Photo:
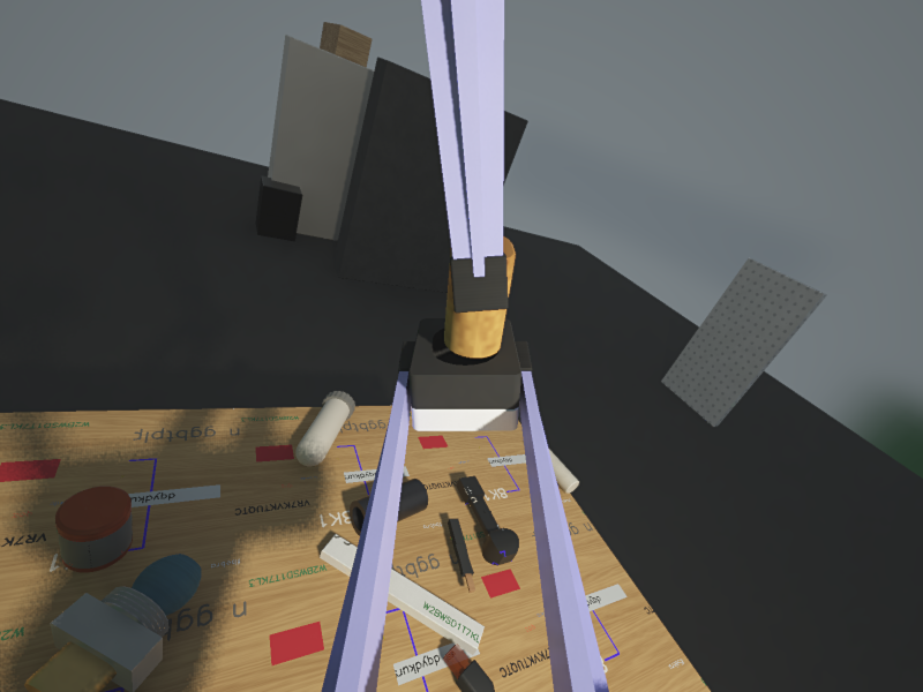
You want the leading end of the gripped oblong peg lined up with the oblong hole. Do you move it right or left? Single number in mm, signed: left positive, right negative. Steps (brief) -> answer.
Leading end at (471, 337), oblong hole at (465, 343)
Gap along the axis ≈ 1.9 mm
Pushed straight in, it lands at (471, 342)
Its miss has a component of 6.7 px right
Scale that way ≈ 2.62 px/mm
Offset = 6.7 / 2.62 = 2.6 mm
Answer: 2.6
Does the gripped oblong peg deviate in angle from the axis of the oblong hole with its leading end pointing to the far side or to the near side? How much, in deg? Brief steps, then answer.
Leading end at (471, 337)
10 mm back along its center line: (474, 314)
If it were straight, that would be at (472, 313)
The difference has a component of 1.0 px to the near side
At about 1.11 px/mm, that's 1.0 / 1.11 = 0.9 mm
Its rear end leans asin(0.9 / 10) = 5° that way, so its leading end points to the far side
Answer: far side, 5°
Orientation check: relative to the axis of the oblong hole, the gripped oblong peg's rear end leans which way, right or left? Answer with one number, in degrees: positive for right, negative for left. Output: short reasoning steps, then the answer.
Leading end at (471, 337)
10 mm back along its center line: (474, 314)
If it were straight, that would be at (472, 313)
The difference has a component of 2.5 px right
At about 2.71 px/mm, that's 2.5 / 2.71 = 0.9 mm
Its rear end leans asin(0.9 / 10) = 5° that way, so its leading end points left
Answer: 5
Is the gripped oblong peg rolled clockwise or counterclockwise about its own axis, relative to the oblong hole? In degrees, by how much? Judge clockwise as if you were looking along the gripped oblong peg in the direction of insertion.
counterclockwise, 1°
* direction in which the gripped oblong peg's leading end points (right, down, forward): [-0.09, 0.83, 0.55]
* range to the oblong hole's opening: 16.3 cm
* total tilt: 7°
